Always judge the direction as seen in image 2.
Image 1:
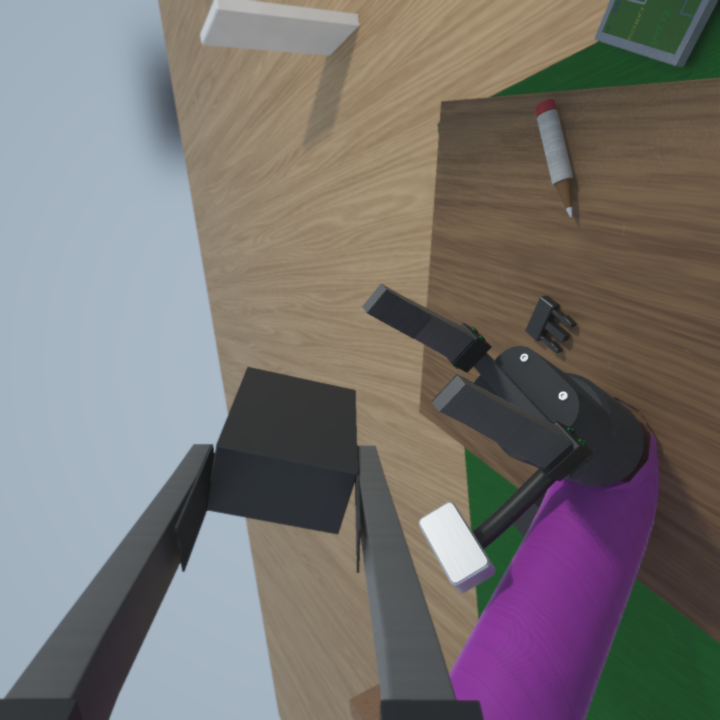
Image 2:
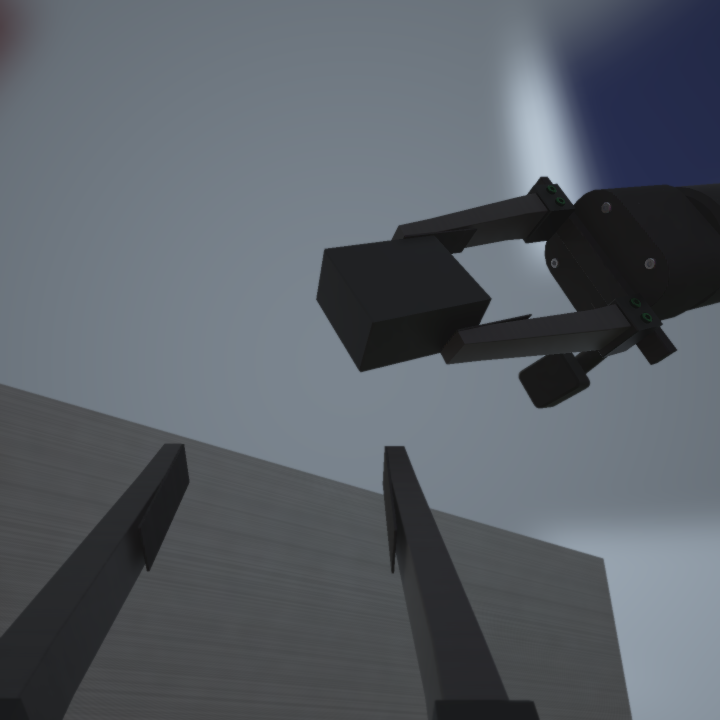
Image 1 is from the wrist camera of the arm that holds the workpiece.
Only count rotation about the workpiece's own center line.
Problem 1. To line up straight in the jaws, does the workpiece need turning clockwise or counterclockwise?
Clockwise
